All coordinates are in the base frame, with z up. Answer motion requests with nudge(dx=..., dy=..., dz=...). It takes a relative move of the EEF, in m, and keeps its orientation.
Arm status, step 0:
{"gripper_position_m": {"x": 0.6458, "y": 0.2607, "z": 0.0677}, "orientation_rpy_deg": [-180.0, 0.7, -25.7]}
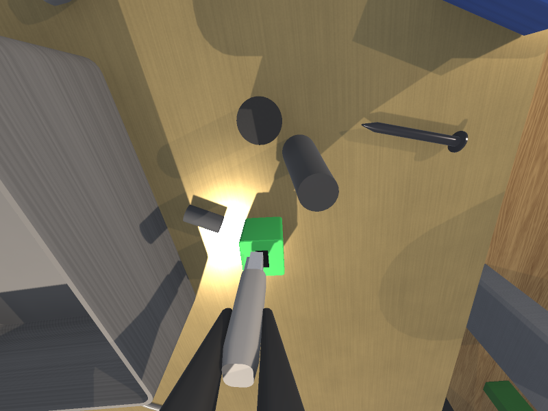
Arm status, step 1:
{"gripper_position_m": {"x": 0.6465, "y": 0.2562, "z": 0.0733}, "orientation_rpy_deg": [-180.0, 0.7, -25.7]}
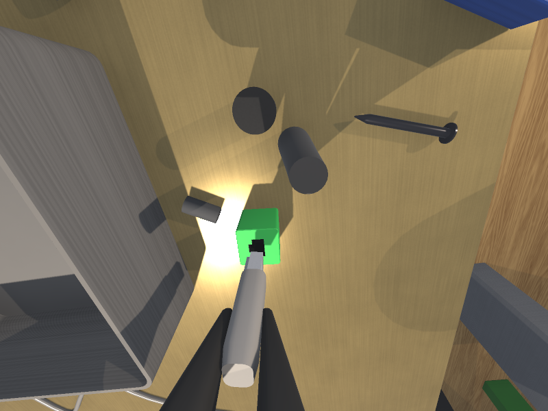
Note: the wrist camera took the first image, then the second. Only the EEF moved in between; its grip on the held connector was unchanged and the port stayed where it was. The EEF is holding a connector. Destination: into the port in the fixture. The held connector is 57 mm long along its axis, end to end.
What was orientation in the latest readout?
[-180.0, 0.7, -25.7]
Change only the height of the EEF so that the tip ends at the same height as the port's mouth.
nudge(dx=0.0000, dy=0.0000, dz=-0.0116)
